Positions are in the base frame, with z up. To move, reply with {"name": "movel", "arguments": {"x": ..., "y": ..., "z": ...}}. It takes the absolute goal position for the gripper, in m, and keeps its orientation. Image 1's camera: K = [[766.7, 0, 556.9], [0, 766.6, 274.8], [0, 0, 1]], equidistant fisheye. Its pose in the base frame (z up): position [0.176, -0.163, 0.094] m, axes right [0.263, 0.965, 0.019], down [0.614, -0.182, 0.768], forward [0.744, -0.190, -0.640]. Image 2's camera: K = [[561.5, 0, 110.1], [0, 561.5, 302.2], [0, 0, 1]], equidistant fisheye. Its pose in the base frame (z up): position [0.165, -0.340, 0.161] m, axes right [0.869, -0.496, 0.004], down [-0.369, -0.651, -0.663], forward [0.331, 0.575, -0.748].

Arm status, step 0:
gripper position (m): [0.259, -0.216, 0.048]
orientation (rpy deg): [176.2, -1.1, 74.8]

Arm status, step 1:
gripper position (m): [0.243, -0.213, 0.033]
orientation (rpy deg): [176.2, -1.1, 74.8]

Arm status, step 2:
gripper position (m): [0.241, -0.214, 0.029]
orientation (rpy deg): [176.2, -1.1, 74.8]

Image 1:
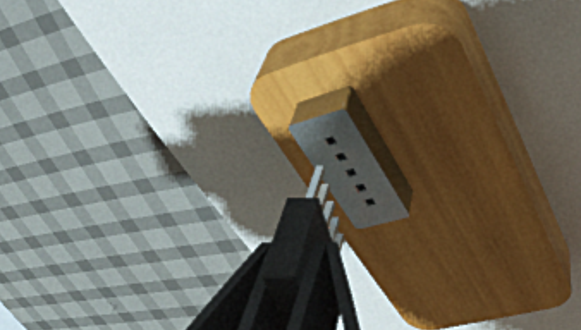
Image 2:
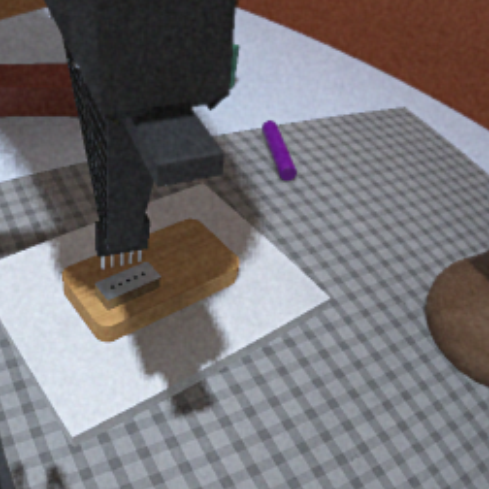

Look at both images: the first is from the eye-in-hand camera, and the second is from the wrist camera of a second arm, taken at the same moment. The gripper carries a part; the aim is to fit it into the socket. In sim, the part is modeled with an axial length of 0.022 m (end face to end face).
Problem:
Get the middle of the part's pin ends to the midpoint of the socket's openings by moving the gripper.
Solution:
{"name": "movel", "arguments": {"x": 0.244, "y": -0.214, "z": 0.019}}
